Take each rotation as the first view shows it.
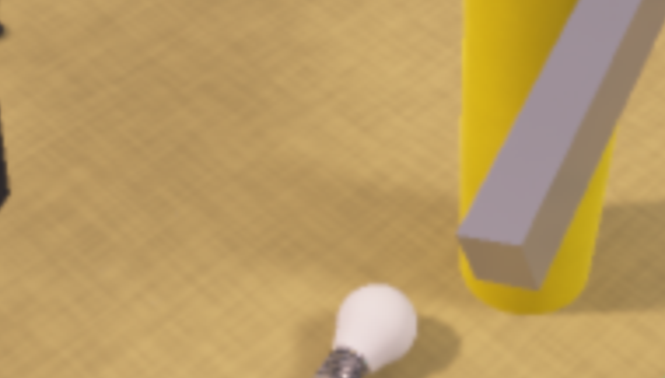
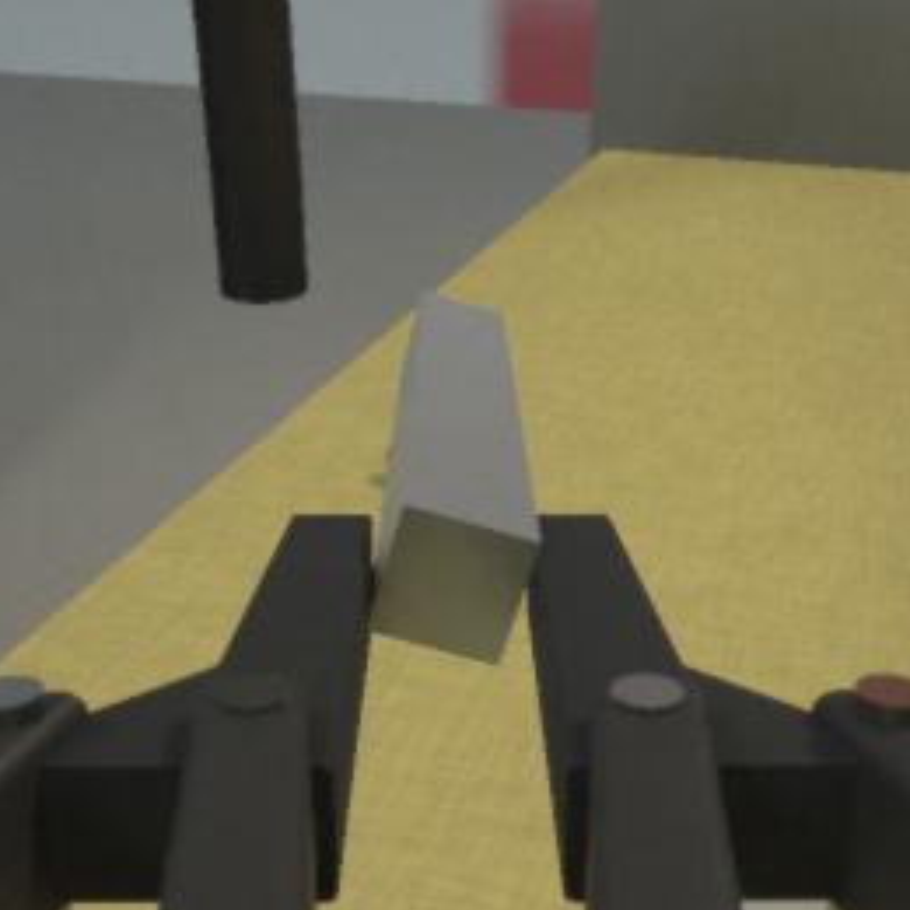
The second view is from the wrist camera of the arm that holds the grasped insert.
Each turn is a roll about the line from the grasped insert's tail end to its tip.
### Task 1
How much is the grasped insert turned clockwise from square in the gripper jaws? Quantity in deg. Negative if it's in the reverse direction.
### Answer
-17

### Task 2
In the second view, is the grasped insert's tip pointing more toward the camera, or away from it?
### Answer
away

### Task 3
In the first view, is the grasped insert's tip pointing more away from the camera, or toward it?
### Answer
toward
